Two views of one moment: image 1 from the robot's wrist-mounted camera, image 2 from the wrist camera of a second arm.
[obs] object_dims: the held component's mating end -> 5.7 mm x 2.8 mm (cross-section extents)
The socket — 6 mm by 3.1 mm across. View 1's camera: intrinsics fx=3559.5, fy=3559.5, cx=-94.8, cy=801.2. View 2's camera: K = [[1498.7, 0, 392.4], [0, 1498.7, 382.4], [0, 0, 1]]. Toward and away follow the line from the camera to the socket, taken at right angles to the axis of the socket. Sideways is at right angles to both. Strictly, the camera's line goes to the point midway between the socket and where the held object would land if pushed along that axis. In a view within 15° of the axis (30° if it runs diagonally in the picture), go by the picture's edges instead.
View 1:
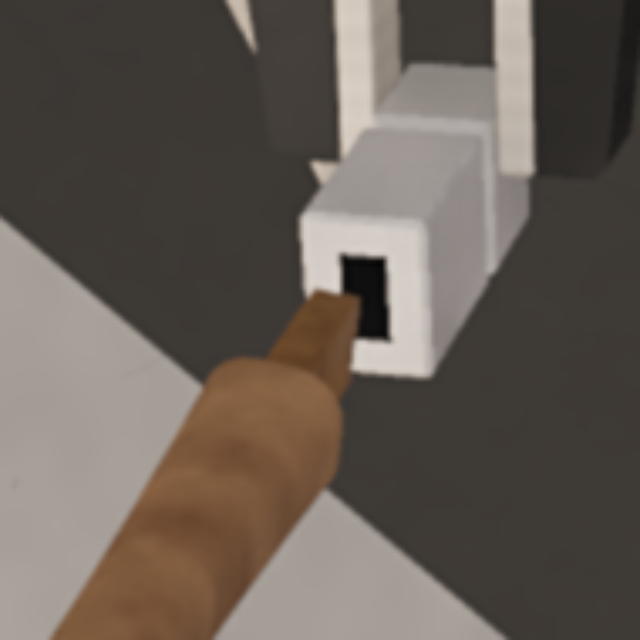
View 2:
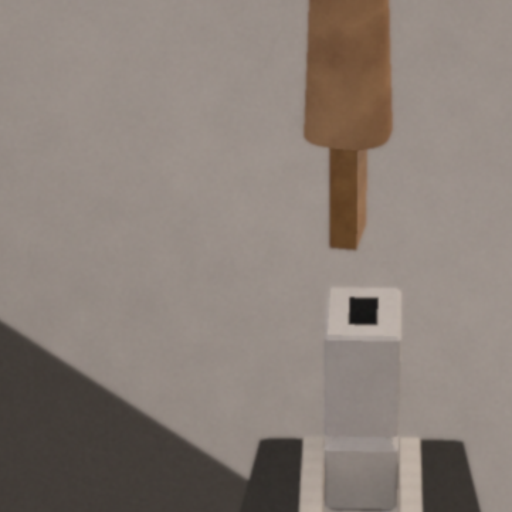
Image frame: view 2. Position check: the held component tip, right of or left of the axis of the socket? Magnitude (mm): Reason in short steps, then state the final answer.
Leading end at [348, 237], socket at [363, 310]
Gap along the axis ≈ 10.4 mm
Pushed straight in, it lands at [347, 326]
Its miss has a component of 15.7 px left
Scale that way ≈ 9.54 px/mm
Offset = 15.7 / 9.54 = 1.6 mm
Final answer: left, 1.6 mm
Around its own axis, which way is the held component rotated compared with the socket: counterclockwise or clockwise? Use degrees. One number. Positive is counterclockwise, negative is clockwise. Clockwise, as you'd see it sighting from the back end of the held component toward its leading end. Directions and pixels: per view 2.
-9
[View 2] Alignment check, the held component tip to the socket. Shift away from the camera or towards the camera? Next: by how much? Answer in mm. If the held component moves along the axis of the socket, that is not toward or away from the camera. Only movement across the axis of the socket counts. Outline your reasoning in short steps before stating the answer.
View 2: leading end at [348, 237], socket at [363, 310]
View 1: leading end at [334, 332], socket at [365, 298]
Let g be the gap along the axis, d the offset away from view 2's camera, and s the offset to the right in view 2
s ≈ -1.6 mm
In view 2 it looks 7.3 mm out along the axis: 0.87 g + 0.5 d = 7.3
In view 1 it looks -0.4 mm across the axis (right is positive): 0.55 d - 0.84 s = -0.4
Solving: g = 10.2 mm, d = -3.2 mm
Final answer: away, 3.2 mm
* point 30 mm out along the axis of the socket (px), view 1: [199, 549]
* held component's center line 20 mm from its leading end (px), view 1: [220, 504]
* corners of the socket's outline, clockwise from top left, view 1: [338, 252], [387, 256], [391, 343], [343, 338]
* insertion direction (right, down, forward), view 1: [0.40, -0.57, 0.72]
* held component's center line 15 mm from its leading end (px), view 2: [348, 95]
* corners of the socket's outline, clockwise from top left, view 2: [349, 296], [378, 297], [378, 325], [347, 325]
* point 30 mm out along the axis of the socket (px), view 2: [366, 36]
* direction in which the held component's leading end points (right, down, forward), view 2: [-0.02, 0.84, 0.54]
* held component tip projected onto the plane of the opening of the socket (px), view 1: [387, 252]
